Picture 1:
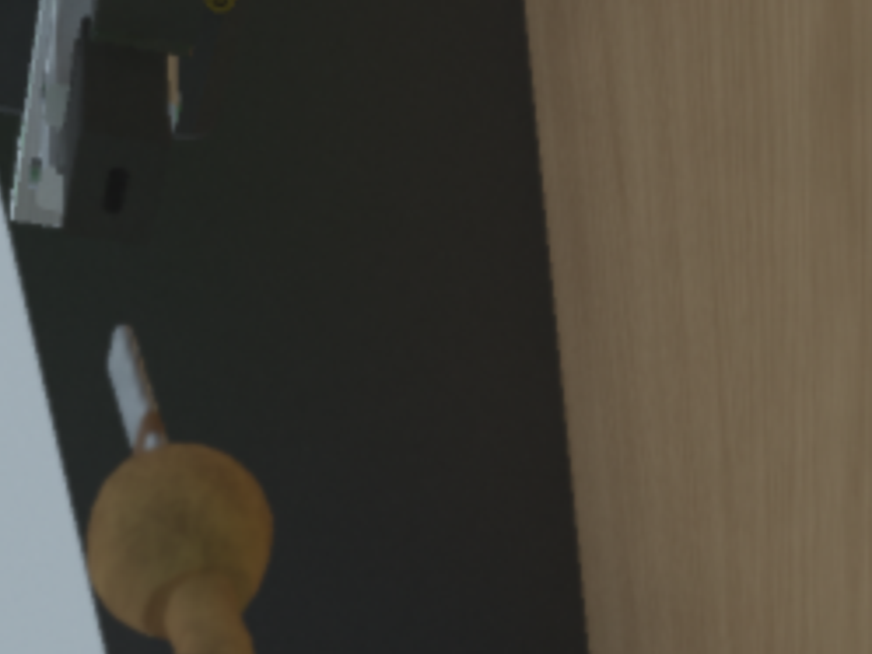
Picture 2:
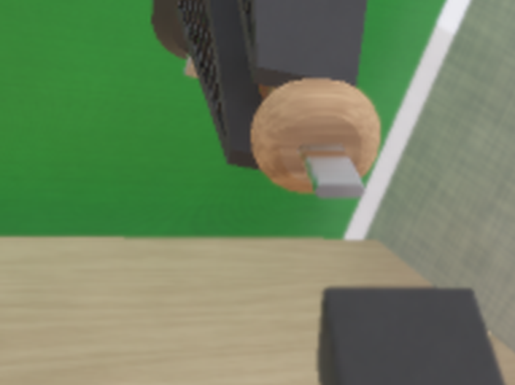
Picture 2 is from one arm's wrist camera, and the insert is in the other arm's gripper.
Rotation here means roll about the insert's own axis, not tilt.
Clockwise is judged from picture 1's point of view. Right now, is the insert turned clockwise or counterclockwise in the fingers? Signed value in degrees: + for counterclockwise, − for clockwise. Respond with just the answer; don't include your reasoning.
-12.6
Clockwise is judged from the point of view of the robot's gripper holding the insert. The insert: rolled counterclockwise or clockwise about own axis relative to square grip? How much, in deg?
clockwise, 12.6°
